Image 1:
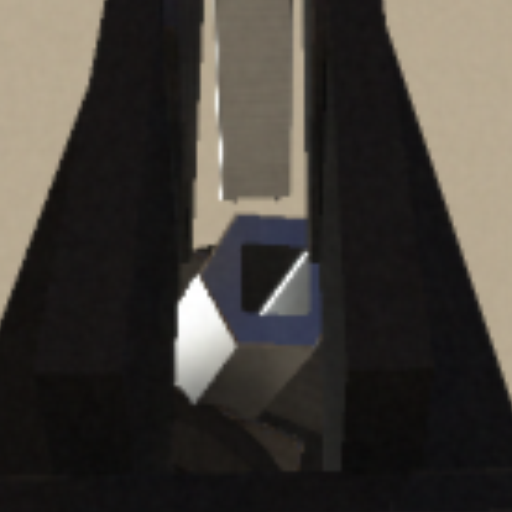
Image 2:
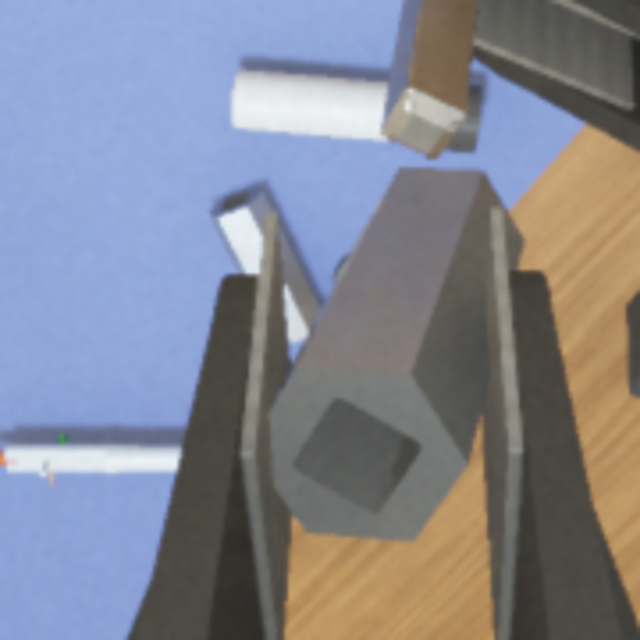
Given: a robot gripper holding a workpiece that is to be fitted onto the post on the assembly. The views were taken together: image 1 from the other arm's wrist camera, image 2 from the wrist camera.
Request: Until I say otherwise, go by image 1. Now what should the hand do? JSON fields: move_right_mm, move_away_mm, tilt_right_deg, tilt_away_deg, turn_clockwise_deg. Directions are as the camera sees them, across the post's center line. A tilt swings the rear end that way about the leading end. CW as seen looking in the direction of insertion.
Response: {"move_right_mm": -1.8, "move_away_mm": 4.0, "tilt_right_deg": 14, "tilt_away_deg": -12, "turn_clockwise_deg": 0}
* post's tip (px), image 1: (255, 178)
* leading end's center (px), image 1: (275, 279)
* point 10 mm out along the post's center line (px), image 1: (255, 241)
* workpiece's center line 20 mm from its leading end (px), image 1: (227, 346)
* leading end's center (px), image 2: (442, 235)
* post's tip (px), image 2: (421, 134)
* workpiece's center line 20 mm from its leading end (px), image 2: (404, 333)
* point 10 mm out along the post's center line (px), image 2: (411, 202)
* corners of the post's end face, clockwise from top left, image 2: (408, 103), (458, 125), (433, 163), (384, 141)
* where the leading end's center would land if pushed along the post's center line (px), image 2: (451, 163)
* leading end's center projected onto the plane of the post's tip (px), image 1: (275, 215)
